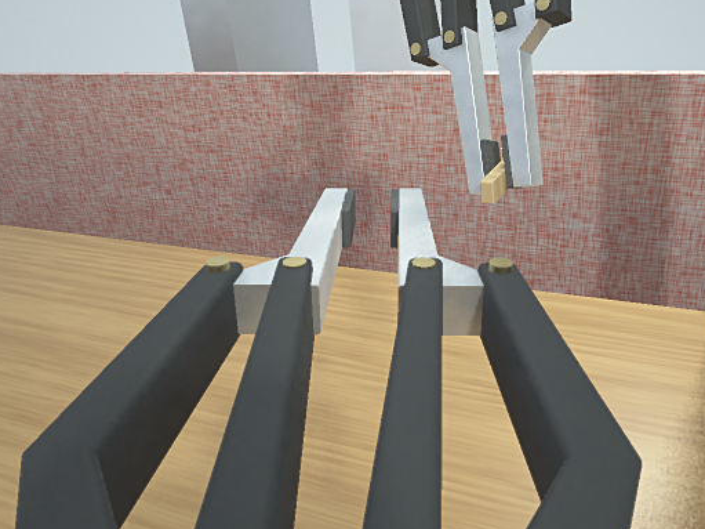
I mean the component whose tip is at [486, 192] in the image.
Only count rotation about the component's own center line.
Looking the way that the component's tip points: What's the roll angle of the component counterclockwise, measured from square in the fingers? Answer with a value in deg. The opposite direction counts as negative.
+14
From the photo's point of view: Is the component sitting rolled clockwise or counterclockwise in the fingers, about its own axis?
clockwise
